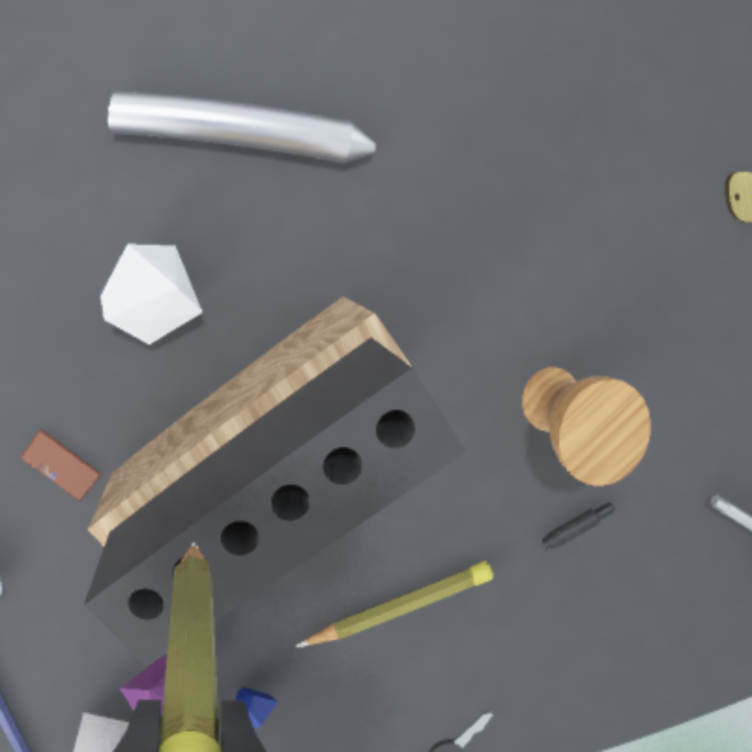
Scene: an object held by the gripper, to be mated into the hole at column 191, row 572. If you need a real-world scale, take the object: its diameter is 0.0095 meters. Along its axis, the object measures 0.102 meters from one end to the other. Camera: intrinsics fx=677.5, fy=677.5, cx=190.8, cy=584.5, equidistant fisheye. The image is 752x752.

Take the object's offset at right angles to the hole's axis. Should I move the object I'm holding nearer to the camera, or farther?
I should move it farther.
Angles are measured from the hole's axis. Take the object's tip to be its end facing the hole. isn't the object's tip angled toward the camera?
no
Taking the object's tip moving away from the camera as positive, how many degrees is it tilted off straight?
6.4°
